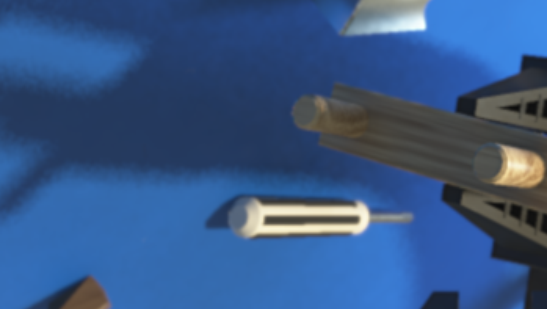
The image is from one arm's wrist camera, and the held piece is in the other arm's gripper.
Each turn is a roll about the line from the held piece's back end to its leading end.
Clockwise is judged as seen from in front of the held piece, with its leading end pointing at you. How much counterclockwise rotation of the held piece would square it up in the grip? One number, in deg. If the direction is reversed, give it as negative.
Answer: +5
